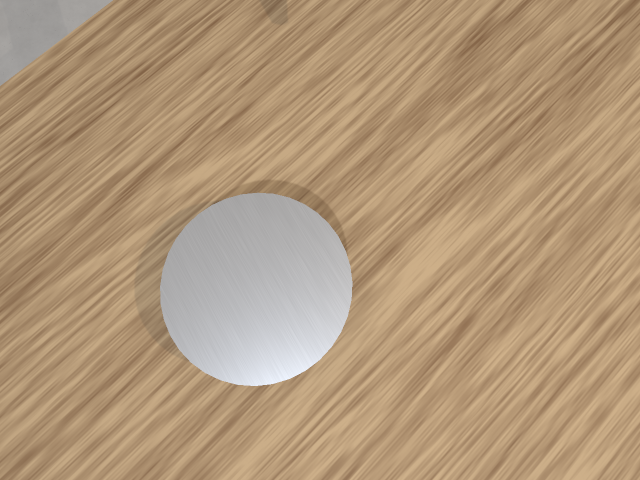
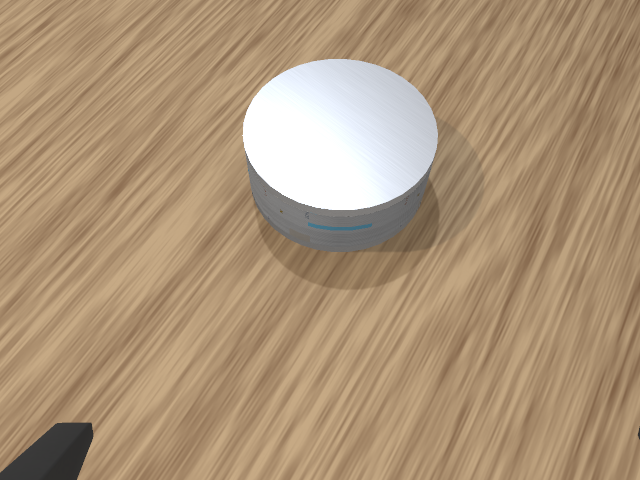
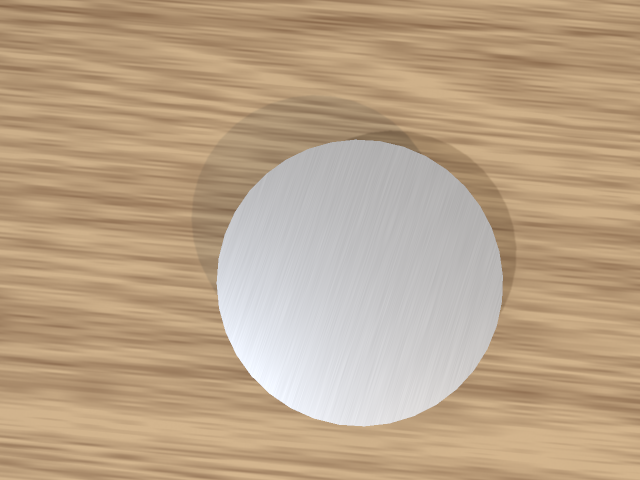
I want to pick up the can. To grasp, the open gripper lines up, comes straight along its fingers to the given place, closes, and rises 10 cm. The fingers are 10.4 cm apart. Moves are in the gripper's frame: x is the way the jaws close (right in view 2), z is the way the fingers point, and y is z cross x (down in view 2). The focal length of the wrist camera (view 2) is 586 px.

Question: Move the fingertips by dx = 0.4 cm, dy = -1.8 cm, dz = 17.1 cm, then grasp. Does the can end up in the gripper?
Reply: Yes
